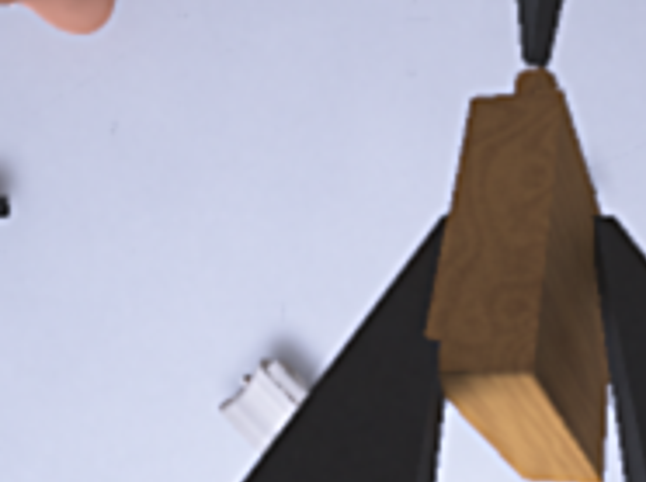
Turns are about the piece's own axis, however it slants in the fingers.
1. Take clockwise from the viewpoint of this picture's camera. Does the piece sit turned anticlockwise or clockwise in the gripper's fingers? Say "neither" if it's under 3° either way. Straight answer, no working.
Anticlockwise

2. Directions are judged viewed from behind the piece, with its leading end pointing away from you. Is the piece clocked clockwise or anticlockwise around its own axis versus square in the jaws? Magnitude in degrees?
Anticlockwise, 14.4°
